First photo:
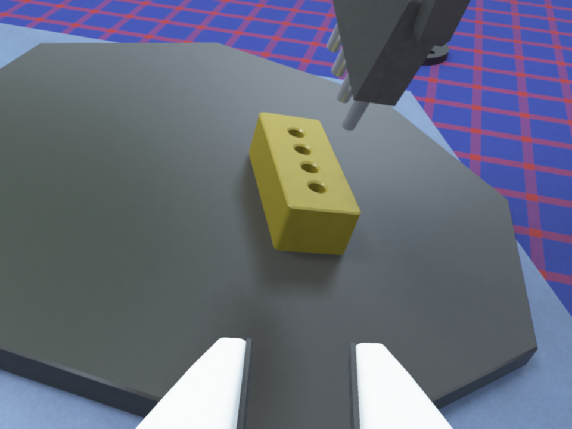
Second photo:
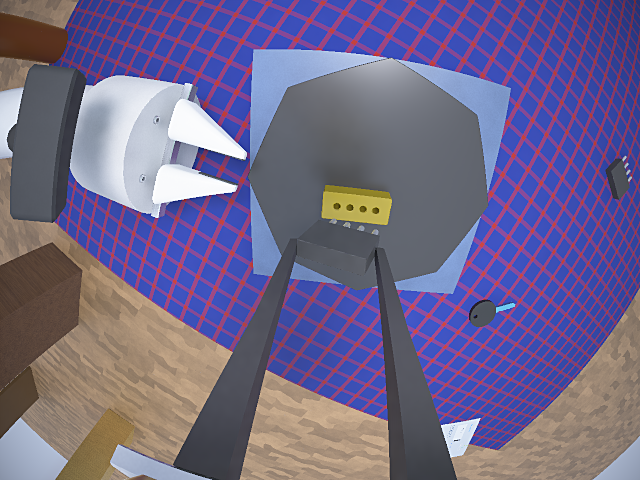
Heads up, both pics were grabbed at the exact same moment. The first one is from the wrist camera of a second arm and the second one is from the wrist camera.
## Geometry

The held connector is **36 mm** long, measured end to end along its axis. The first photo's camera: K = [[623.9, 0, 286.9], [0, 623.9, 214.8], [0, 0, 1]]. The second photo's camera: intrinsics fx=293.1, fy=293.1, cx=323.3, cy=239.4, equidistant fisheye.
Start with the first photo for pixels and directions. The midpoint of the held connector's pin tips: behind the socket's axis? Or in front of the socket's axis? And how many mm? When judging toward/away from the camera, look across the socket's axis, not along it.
1 mm in front

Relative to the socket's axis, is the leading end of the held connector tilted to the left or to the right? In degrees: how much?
7° left

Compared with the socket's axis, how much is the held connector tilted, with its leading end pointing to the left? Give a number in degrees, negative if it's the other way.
7

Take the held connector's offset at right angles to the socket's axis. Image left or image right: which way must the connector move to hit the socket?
Image left

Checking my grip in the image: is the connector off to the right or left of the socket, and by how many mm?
Right, 2 mm

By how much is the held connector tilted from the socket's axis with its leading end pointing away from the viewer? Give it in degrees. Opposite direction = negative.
18
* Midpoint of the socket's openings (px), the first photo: (306, 157)
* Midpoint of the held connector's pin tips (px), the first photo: (340, 84)
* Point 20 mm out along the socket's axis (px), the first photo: (330, 85)
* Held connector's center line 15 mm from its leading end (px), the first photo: (366, 34)
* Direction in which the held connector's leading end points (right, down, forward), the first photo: [-0.30, 0.53, 0.79]
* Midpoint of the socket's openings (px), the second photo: (356, 208)
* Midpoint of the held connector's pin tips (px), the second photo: (354, 226)
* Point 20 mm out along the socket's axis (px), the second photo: (357, 223)
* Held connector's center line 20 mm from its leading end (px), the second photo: (342, 241)
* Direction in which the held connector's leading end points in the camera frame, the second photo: [0.39, -0.42, 0.82]
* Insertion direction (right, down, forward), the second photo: [0.07, -0.49, 0.87]
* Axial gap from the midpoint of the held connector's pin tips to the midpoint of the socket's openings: 21 mm
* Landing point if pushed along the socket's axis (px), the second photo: (353, 210)
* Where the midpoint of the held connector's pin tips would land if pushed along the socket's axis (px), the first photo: (313, 161)

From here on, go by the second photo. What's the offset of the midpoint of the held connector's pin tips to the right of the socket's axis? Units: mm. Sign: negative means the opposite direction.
-2

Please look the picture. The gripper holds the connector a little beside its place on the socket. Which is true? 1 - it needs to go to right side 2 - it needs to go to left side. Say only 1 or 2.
1
